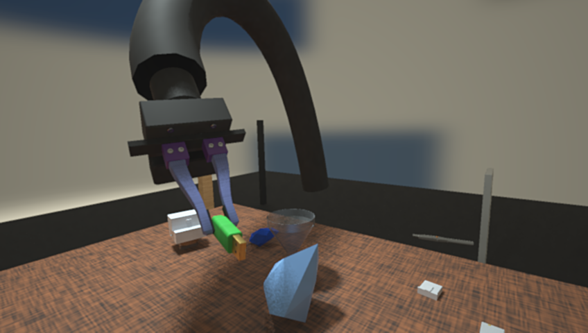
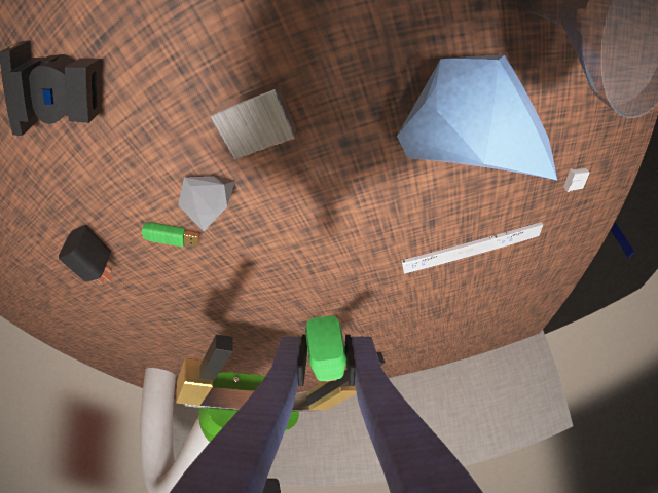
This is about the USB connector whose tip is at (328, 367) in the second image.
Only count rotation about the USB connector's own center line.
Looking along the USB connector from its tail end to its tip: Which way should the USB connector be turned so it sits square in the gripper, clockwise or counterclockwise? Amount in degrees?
8° clockwise
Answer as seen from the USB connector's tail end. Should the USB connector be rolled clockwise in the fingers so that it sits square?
Yes
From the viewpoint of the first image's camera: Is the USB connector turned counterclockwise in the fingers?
No
